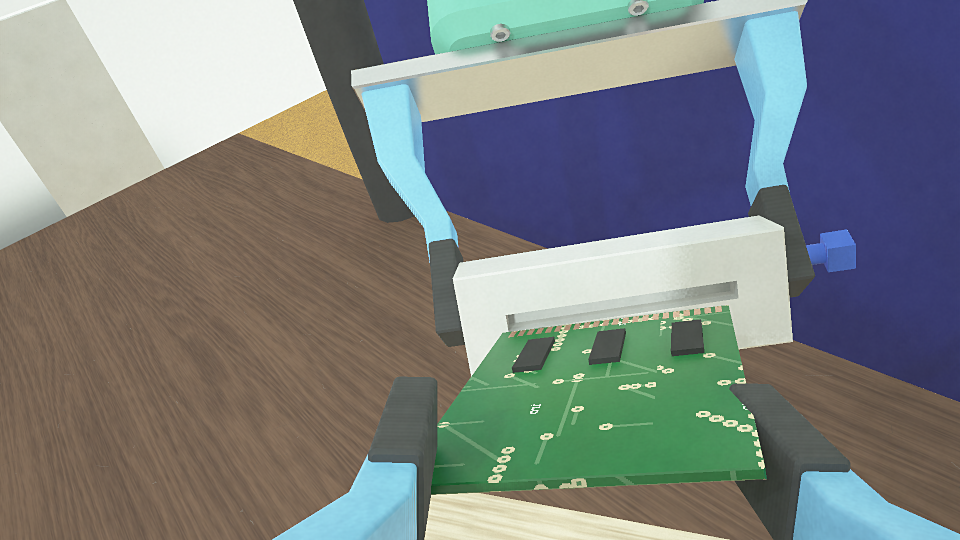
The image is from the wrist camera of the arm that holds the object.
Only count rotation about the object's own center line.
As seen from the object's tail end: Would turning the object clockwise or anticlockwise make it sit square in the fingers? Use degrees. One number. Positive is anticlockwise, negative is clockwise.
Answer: -14

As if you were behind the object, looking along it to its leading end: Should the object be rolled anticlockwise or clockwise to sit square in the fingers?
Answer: Clockwise
